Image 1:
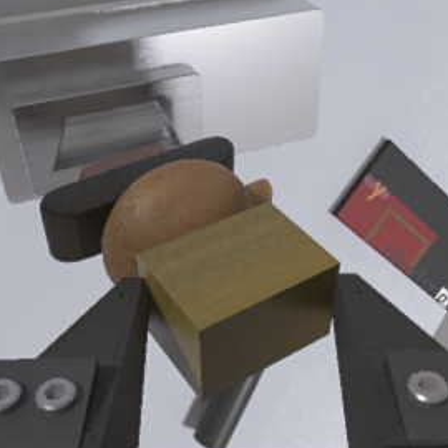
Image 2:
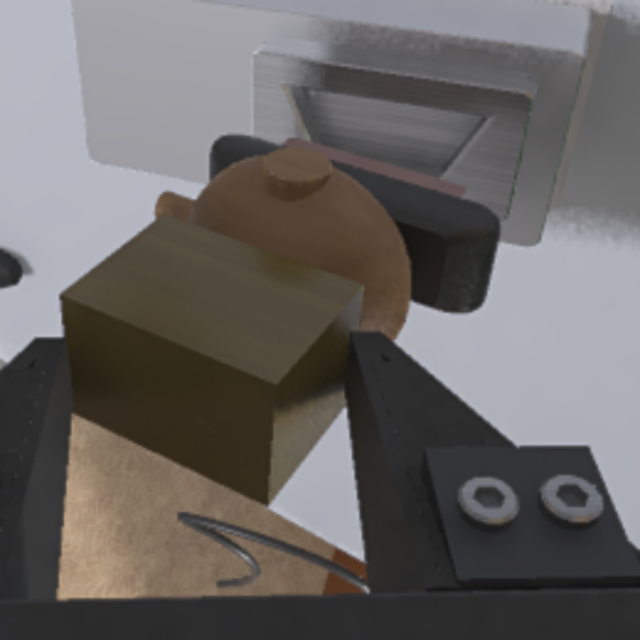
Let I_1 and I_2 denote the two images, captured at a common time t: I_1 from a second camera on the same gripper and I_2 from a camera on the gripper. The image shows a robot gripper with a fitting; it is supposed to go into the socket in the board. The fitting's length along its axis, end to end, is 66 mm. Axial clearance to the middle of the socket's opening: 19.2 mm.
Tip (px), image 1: [122, 173]
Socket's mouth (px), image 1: [116, 135]
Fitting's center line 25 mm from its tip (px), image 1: [169, 223]
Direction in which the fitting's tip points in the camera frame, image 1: [-0.55, -0.55, 0.62]
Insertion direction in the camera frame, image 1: [-0.38, -0.56, 0.74]
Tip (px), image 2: [373, 189]
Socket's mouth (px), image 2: [380, 138]
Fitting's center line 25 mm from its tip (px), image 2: [308, 254]
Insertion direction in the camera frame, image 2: [0.36, -0.61, 0.71]
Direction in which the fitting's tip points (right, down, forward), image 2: [0.54, -0.50, 0.68]
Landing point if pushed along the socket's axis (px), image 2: [397, 136]
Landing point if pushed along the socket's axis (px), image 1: [105, 141]
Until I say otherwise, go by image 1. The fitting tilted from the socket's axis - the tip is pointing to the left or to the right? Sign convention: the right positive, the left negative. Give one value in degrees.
-10
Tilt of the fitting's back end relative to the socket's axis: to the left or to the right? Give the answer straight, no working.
Right
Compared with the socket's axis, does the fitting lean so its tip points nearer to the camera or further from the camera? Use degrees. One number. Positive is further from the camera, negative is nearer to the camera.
-7
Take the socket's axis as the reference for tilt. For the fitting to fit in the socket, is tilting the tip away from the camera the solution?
Yes
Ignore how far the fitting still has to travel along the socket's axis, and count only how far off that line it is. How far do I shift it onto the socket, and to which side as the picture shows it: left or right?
3.4 mm to the right
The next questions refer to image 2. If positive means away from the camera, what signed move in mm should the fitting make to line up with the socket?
+1.9 mm
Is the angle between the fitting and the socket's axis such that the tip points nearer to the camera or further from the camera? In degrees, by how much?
1° further
